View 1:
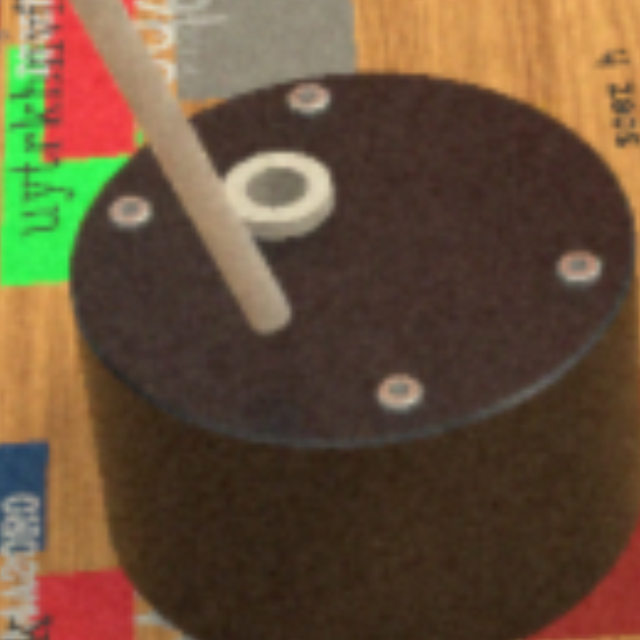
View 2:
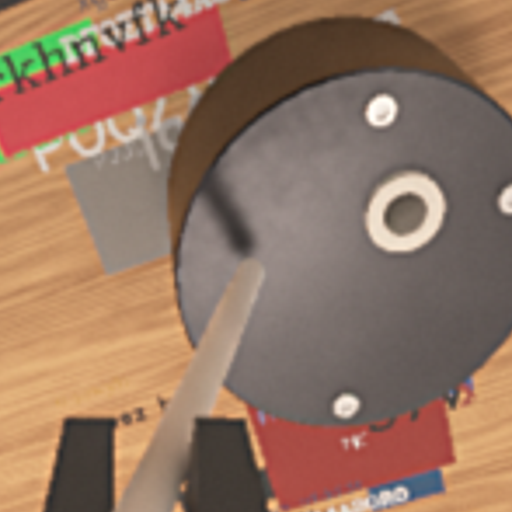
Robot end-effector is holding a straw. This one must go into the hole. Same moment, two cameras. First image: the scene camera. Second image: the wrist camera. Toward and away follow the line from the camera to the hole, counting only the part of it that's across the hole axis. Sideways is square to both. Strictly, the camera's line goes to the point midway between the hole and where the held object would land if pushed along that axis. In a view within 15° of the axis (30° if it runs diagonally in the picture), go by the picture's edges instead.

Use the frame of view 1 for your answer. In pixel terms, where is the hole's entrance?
(276, 187)
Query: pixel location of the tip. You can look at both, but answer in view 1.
(270, 315)
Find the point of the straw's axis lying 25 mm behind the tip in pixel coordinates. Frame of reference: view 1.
(208, 204)
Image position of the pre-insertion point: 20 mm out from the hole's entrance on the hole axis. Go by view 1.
(264, 81)
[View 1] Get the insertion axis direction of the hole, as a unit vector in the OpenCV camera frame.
[0.02, 0.75, 0.66]
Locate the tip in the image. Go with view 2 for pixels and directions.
(250, 272)
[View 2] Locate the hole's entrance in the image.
(405, 214)
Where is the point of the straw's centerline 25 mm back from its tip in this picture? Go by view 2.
(237, 301)
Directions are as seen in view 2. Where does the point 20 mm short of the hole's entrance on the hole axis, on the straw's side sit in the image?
(428, 252)
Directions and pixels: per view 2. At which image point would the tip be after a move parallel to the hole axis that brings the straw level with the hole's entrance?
(248, 262)
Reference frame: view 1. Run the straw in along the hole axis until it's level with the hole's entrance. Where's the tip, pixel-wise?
(273, 343)
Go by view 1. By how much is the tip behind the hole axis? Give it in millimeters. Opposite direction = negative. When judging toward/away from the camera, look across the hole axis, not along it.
-33.9
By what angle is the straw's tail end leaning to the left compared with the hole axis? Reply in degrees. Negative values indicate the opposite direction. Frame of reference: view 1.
+15
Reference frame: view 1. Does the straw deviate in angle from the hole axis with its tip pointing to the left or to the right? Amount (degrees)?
15° right
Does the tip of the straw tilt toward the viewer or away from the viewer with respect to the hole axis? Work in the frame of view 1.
away
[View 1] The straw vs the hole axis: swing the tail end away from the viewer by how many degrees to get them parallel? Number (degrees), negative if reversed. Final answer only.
+7
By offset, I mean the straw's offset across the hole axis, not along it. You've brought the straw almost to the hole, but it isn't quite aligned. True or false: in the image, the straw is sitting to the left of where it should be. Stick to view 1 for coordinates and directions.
True
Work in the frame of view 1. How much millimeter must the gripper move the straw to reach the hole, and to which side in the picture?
3.0 mm to the right
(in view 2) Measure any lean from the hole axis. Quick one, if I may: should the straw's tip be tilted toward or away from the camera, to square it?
Toward
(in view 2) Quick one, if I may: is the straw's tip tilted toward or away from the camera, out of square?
Away
